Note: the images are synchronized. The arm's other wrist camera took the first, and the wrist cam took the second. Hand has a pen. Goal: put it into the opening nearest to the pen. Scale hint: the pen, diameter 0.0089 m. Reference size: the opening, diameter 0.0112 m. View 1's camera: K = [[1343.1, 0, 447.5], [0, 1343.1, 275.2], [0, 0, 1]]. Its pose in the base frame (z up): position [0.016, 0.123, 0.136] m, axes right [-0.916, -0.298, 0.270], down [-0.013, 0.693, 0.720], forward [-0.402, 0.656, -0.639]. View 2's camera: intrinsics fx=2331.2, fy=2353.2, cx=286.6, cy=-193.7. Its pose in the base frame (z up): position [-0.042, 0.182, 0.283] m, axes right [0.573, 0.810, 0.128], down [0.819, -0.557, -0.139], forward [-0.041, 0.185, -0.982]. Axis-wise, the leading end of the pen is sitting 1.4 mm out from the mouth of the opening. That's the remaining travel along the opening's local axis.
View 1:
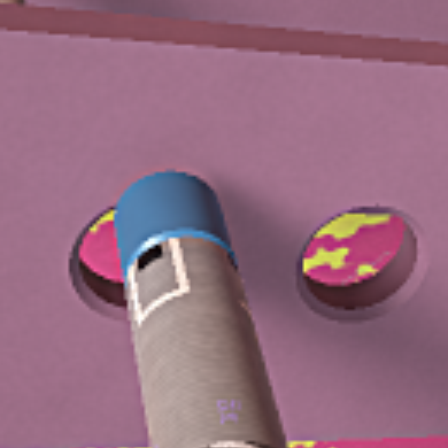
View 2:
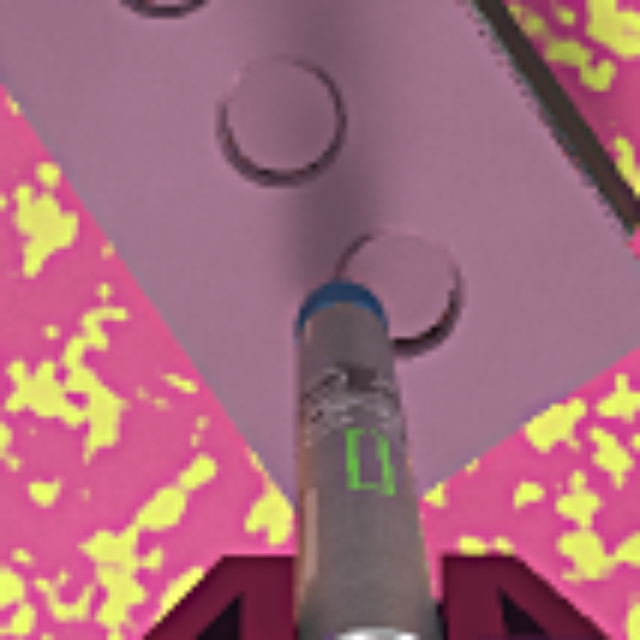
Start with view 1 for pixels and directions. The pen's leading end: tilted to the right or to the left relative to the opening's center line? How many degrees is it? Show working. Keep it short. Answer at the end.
Leading end at [166, 210]
20 mm back along its center line: [199, 357]
If it were straight, that would be at [212, 352]
The difference has a component of 14.2 px to the left
At about 14.0 px/mm, that's 14.2 / 14.0 = 1.0 mm
Its rear end leans asin(1.0 / 20) = 3° that way, so its leading end points to the right
Answer: Right, 3°
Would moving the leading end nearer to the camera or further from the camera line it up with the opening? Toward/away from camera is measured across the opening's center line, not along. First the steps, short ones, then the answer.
Leading end at [166, 210], opening at [146, 262]
Gap along the axis ≈ 1.4 mm
Pushed straight in, it lands at [164, 202]
Its miss has a component of 52.7 px nearer to the camera
Scale that way ≈ 9.75 px/mm
Offset = 52.7 / 9.75 = 5.4 mm
Answer: Further
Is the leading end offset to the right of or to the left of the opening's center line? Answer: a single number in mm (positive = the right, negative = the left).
2.9
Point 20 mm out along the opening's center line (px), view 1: [187, 406]
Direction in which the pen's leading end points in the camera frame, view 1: [-0.28, -0.57, 0.77]
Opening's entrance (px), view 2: [397, 292]
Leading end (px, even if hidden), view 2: [341, 324]
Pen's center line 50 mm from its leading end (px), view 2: [355, 475]
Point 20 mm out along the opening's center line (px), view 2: [397, 335]
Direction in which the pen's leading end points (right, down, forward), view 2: [0.00, -0.01, 1.00]
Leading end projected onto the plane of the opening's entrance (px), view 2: [342, 321]
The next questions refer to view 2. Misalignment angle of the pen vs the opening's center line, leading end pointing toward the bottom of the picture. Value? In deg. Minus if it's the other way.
-1
